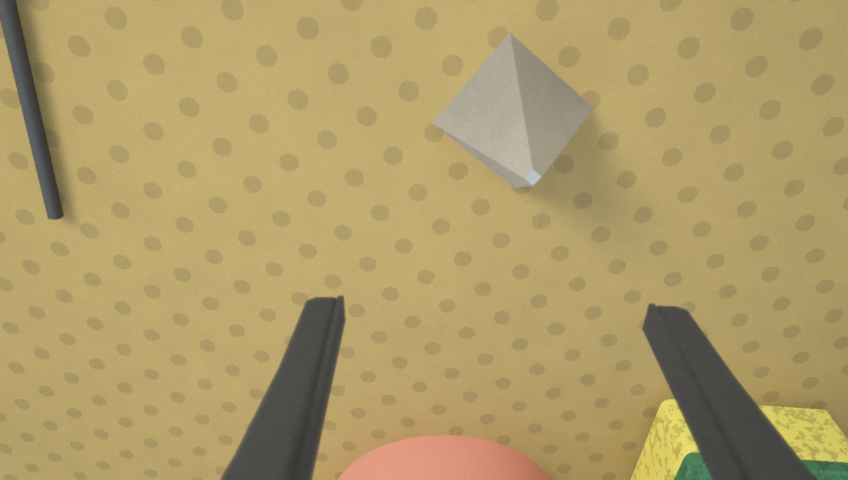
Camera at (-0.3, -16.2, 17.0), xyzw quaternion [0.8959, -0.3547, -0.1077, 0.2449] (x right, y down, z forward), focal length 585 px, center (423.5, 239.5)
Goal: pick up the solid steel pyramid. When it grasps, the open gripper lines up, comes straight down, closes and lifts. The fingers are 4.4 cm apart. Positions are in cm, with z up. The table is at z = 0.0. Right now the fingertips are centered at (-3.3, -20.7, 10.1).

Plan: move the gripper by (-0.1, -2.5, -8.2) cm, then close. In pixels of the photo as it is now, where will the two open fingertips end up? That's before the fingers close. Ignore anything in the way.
(447, 181) and (603, 185)

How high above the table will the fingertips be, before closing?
1.9 cm

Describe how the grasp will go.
It slips out as the fingers close.
